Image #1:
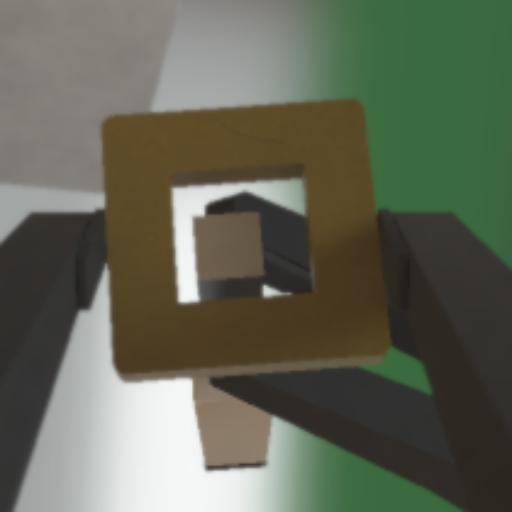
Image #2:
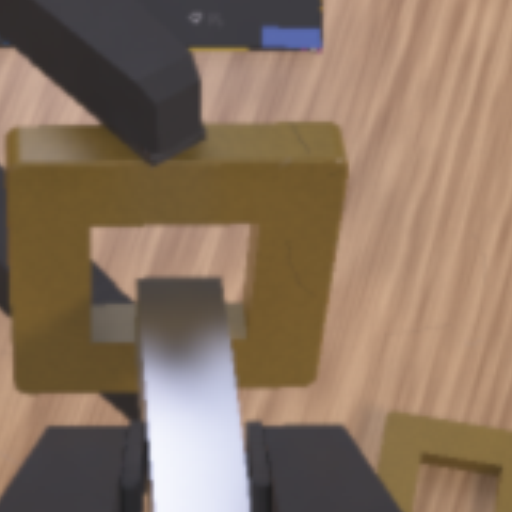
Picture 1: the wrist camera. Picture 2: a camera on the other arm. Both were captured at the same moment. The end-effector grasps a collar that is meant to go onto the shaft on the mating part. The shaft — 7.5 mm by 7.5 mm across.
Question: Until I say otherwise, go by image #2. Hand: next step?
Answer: It's lined up and straight, so push it straight on.
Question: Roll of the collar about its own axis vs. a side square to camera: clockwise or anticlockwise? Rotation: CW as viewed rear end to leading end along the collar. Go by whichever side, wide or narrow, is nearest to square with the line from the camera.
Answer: Anticlockwise
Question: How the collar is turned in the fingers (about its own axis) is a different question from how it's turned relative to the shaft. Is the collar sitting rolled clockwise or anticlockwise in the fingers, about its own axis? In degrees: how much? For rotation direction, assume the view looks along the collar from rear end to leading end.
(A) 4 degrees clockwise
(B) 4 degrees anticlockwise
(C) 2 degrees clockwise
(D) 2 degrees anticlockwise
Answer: B
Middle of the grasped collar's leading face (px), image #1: (242, 245)
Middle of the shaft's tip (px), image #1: (227, 245)
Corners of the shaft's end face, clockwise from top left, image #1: (191, 216), (258, 211), (264, 275), (196, 280)
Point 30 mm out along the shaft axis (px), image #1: (224, 145)
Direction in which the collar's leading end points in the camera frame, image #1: [0.00, 0.31, 0.95]
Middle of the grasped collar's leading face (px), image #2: (172, 285)
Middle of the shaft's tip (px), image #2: (177, 306)
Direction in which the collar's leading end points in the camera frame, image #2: [0.08, 0.75, -0.66]
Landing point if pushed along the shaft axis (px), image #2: (173, 294)
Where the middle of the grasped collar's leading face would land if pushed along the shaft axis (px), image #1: (242, 248)
